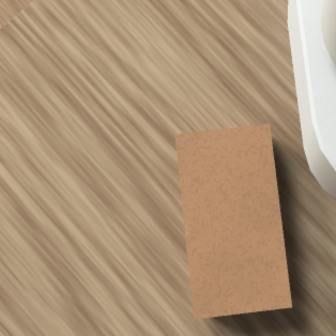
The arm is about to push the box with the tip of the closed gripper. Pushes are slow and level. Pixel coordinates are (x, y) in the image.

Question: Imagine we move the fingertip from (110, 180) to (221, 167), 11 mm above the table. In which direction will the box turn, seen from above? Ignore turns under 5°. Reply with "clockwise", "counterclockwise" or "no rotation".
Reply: clockwise
